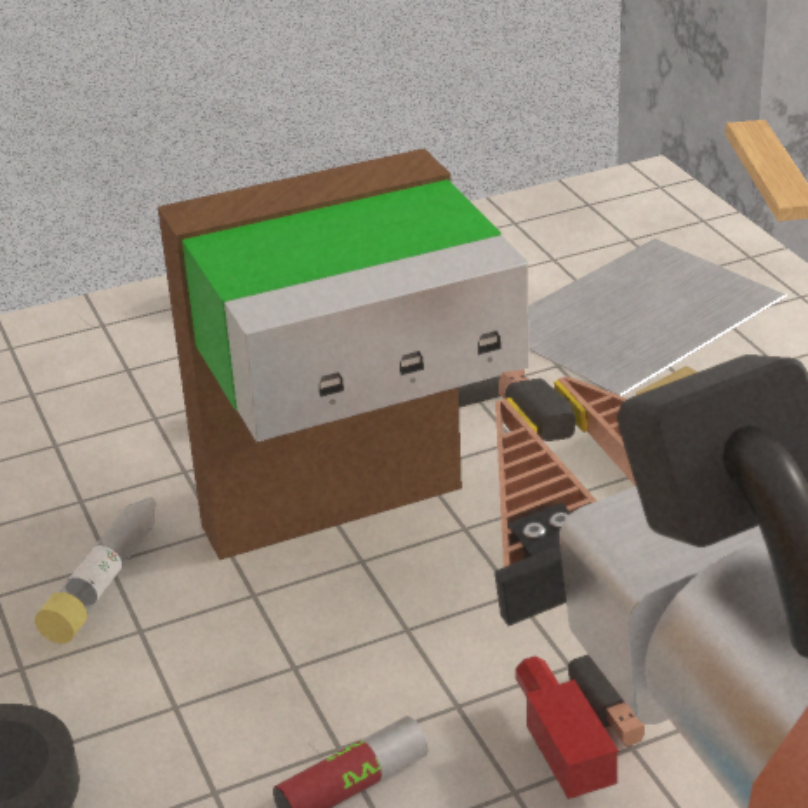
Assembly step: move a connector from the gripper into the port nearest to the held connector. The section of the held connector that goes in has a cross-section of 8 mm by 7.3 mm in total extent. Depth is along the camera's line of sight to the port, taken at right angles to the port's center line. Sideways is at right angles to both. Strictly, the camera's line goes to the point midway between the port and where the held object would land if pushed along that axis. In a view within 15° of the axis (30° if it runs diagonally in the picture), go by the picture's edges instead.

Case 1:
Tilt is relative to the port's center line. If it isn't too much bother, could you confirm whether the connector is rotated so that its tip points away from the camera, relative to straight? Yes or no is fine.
Yes
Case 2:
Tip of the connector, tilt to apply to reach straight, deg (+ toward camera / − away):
8°
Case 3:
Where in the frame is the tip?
(509, 381)
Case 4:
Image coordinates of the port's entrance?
(489, 342)
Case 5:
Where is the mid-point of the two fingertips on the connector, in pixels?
(532, 399)
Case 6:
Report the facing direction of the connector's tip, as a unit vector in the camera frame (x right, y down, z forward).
[-0.38, -0.35, 0.86]
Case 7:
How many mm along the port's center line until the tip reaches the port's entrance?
22.5 mm
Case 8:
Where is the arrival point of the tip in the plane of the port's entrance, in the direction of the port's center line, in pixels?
(480, 347)
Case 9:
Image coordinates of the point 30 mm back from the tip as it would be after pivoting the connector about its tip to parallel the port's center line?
(552, 429)
